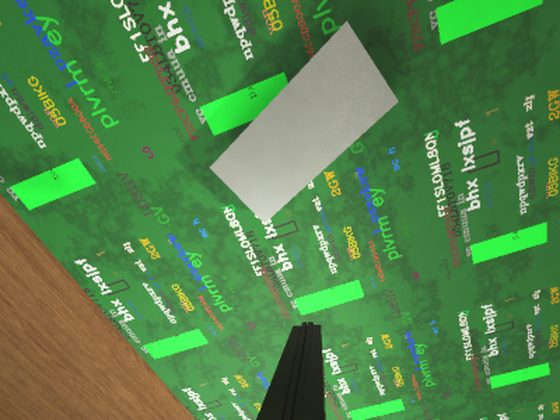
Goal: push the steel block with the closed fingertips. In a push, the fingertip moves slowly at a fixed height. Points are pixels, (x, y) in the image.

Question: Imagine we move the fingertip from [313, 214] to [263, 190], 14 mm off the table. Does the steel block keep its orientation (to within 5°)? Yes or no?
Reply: No
